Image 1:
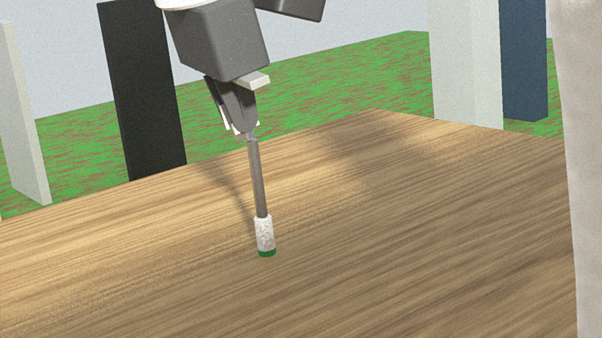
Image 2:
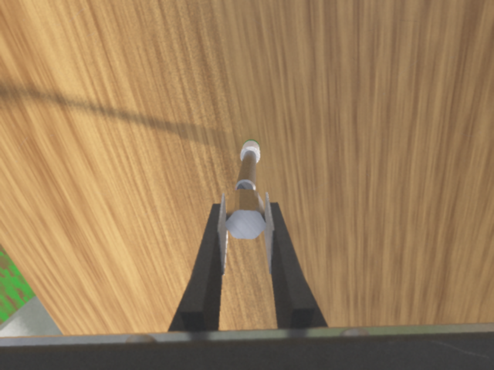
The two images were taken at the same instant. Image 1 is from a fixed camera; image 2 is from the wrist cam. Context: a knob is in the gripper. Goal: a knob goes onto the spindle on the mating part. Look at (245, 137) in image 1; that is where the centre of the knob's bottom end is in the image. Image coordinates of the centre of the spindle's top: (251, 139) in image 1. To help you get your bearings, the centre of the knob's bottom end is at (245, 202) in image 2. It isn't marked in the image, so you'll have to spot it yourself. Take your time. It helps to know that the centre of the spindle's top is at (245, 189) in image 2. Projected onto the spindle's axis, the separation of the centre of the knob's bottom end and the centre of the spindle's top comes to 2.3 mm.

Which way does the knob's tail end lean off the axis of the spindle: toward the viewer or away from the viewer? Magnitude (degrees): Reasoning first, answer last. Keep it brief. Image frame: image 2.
Leading end at (245, 202)
10 mm back along its center line: (245, 217)
If it were straight, that would be at (243, 213)
The difference has a component of 4.1 px away from the viewer
At about 2.3 px/mm, that's 4.1 / 2.3 = 1.8 mm
Its tail end leans asin(1.8 / 10) = 10° that way, so its leading end points toward the viewer
Answer: Away, 10°
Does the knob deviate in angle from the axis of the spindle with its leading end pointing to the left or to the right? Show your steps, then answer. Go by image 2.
Leading end at (245, 202)
10 mm back along its center line: (245, 217)
If it were straight, that would be at (243, 213)
The difference has a component of 2.3 px to the right
At about 2.61 px/mm, that's 2.3 / 2.61 = 0.9 mm
Its tail end leans asin(0.9 / 10) = 5° that way, so its leading end points to the left
Answer: Left
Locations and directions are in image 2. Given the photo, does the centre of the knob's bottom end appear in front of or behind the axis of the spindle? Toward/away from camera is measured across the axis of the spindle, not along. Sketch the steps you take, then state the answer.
Image 2: leading end at (245, 202), spindle at (245, 189)
Image 1: leading end at (245, 137), spindle at (251, 139)
Let g be the gap along the axis, d the offset away from image 2's camera, and s the offset to the right in image 2
s ≈ 0.7 mm
In image 2 it looks 5.4 mm out along the axis: 0.38 g + 0.93 d - 0.01 s = 5.4
In image 1 it looks 1.7 mm out along the axis: 0.97 g - 0.07 d - 0.25 s = 1.7
Solving: g = 2.3 mm, d = 4.9 mm
Answer: Behind
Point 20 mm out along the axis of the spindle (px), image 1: (248, 113)
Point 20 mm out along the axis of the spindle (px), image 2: (242, 211)
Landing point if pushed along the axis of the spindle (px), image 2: (245, 200)
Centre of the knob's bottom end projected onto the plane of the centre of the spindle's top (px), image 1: (245, 140)
